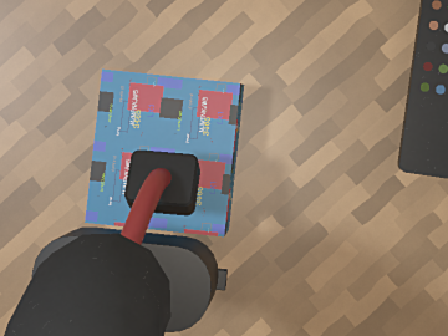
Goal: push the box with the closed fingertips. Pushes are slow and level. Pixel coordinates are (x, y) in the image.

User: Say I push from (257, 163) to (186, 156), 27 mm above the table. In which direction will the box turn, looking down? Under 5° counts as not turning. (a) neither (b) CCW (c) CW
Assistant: a
